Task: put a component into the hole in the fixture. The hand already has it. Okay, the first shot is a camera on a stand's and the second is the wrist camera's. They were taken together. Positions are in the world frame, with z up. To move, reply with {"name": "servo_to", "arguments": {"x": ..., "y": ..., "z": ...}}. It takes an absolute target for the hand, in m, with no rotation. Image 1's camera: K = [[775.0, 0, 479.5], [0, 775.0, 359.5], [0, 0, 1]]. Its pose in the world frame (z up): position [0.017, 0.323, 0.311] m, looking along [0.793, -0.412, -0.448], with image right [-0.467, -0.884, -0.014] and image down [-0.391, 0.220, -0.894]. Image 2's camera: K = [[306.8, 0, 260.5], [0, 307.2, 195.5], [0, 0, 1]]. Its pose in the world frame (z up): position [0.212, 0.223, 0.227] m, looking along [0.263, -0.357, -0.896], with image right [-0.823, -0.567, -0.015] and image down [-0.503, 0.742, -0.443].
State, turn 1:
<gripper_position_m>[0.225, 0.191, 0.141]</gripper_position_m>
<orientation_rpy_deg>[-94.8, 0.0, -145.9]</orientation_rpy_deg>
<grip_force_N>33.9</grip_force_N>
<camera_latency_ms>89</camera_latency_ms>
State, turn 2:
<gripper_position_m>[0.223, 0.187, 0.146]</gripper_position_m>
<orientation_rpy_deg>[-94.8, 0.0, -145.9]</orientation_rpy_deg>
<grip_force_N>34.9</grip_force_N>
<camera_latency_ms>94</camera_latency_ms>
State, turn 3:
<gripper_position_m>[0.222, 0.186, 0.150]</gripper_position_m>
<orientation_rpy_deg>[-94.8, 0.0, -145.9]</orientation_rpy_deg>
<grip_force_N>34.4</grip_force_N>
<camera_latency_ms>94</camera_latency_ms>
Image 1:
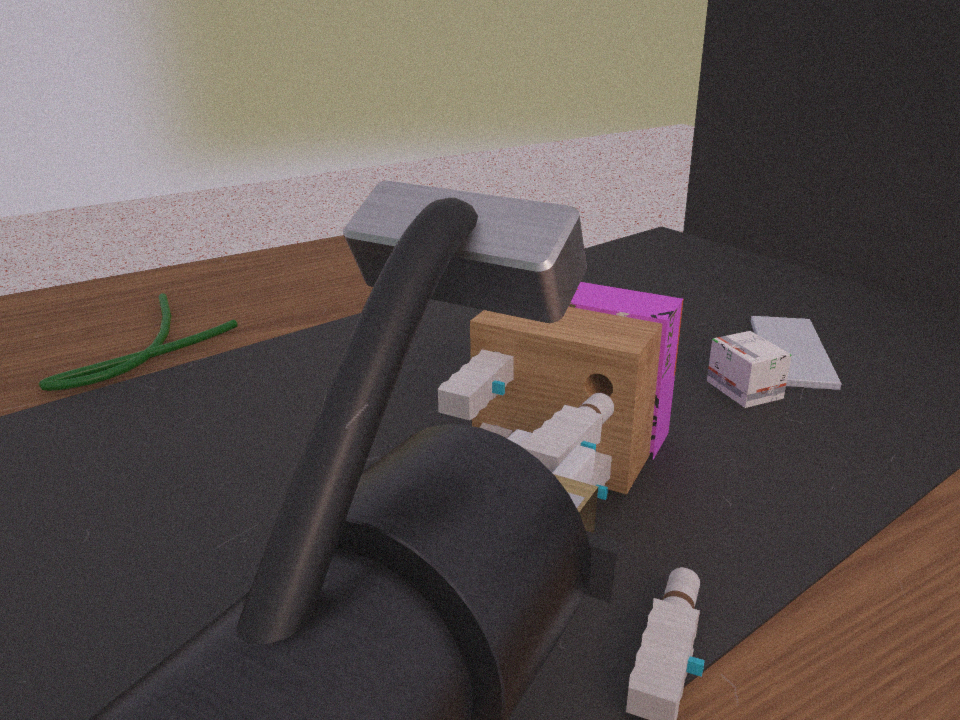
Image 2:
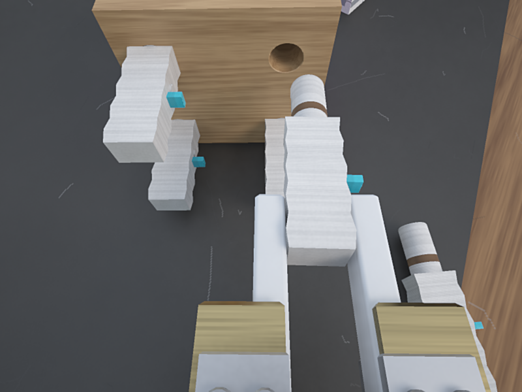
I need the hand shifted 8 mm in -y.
{"name": "servo_to", "arguments": {"x": 0.222, "y": 0.178, "z": 0.150}}
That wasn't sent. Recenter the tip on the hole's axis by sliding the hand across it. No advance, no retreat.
{"name": "servo_to", "arguments": {"x": 0.228, "y": 0.190, "z": 0.150}}
